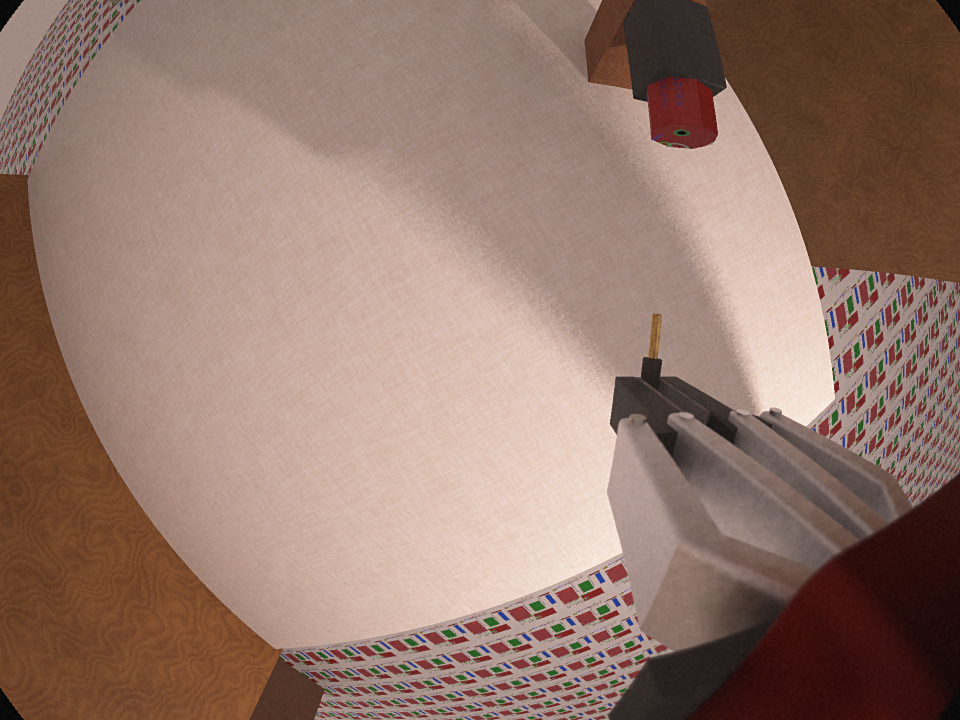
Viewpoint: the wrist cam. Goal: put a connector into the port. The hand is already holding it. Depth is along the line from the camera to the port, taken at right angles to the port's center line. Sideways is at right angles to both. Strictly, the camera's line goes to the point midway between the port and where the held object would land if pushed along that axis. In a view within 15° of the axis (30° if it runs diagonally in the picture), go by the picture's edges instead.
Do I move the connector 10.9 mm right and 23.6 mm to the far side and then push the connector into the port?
Yes. It's already straight, so go ahead.
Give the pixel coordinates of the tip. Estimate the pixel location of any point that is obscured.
(657, 313)
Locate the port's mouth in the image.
(681, 132)
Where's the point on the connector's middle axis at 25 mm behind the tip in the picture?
(650, 376)
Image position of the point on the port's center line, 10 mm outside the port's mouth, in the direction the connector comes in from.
(683, 152)
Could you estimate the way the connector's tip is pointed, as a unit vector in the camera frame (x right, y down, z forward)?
[0.02, -0.98, -0.22]
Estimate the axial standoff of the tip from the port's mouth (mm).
83.0 mm
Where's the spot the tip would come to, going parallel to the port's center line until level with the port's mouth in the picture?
(654, 110)
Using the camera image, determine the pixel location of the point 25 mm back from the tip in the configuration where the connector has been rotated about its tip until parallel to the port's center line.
(650, 376)
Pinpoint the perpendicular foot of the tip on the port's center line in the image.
(682, 311)
